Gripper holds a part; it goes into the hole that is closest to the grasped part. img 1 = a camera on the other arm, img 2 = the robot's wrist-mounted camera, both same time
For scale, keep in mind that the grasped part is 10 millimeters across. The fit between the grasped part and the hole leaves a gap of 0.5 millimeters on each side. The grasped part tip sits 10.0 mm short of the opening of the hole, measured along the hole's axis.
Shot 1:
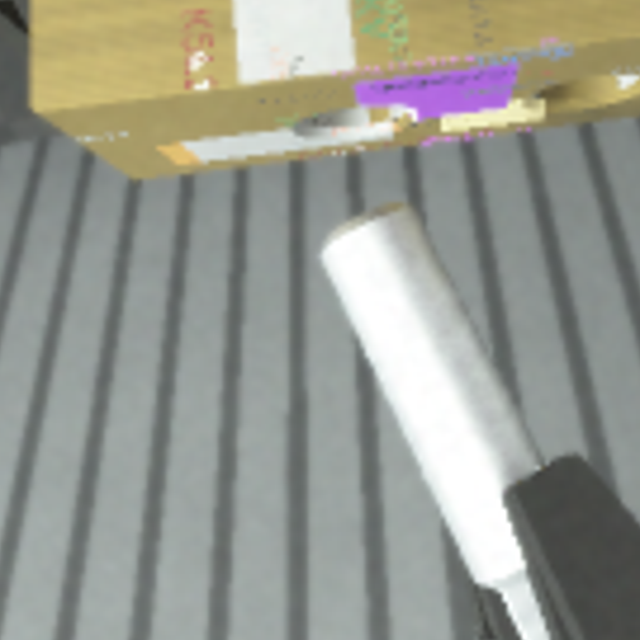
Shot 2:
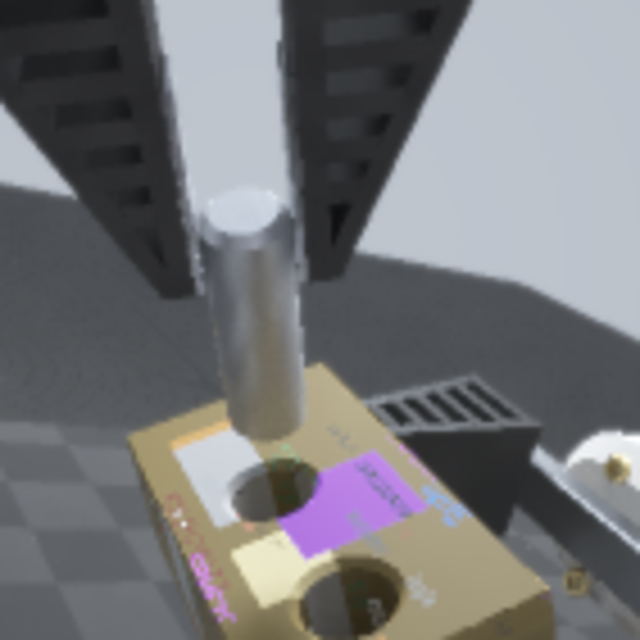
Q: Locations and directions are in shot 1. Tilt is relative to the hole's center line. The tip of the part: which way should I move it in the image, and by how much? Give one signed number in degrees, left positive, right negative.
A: -19.9°
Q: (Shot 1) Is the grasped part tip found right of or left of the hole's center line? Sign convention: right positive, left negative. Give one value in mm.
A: 0
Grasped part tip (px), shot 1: [362, 220]
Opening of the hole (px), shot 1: [356, 123]
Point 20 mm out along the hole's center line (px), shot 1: [379, 329]
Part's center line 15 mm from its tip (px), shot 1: [435, 368]
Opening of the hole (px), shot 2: [271, 488]
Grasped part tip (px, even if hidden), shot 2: [268, 416]
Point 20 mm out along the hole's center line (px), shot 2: [237, 353]
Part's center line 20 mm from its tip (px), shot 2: [254, 301]
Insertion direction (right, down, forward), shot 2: [0.21, 0.90, 0.38]
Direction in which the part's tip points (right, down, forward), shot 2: [0.08, 0.75, 0.66]
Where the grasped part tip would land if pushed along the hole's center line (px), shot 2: [284, 482]
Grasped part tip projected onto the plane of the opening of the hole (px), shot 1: [351, 119]
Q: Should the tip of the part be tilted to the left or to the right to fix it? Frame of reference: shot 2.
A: The tip should be tilted to the right.
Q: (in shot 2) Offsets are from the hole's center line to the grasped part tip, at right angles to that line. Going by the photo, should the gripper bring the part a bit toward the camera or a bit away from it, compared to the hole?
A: A bit toward the camera, 1 mm.
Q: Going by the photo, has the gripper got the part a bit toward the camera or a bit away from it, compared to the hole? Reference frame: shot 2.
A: A bit away from the camera, 1 mm.
